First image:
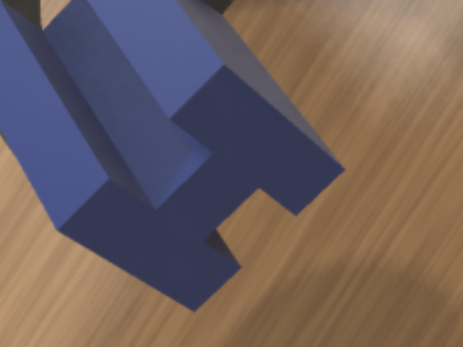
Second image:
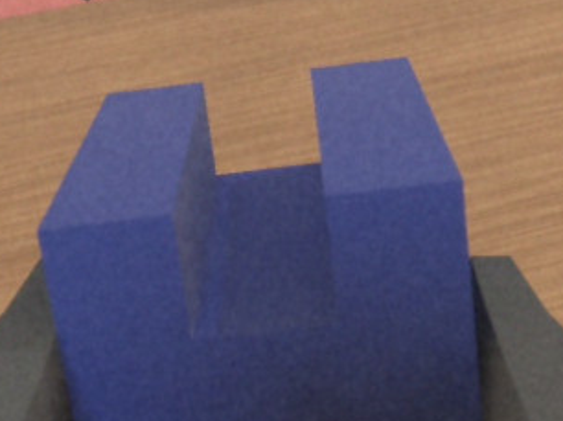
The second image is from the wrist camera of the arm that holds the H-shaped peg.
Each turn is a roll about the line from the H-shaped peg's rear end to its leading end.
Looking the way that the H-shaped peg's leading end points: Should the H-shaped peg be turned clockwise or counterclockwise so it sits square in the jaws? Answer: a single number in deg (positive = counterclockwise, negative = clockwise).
-7.1
